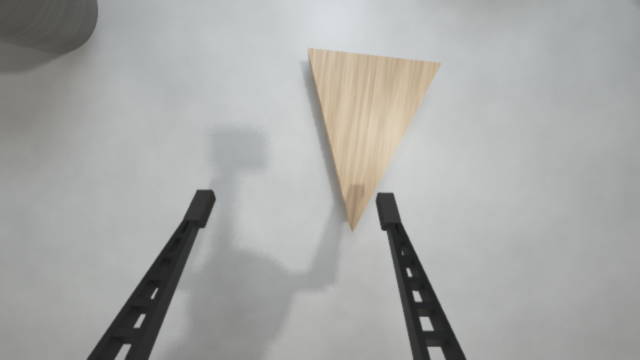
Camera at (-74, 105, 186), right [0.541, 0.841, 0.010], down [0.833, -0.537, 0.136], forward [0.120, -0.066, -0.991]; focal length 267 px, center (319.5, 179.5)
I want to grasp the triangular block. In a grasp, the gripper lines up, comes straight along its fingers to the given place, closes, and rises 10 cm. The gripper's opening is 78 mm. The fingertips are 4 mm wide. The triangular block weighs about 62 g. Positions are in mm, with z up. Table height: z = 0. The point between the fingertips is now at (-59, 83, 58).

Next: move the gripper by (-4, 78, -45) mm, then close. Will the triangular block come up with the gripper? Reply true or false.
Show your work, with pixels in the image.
Open fingertips: (339, 109) and (462, 111)
Their height above the table: 14 mm
Way in: a finger hits the triangular block at (338, 126).
Answer: false

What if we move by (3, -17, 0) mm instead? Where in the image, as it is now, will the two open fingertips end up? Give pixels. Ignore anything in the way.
(190, 219) and (349, 221)

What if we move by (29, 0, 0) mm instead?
(249, 242) and (406, 245)

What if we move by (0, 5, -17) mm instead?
(234, 184) and (376, 186)

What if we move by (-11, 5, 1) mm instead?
(209, 170) and (373, 173)

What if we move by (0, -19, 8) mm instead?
(174, 220) and (344, 222)

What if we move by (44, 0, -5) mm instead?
(268, 261) and (416, 263)

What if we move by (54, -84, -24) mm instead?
(170, 330) and (296, 331)
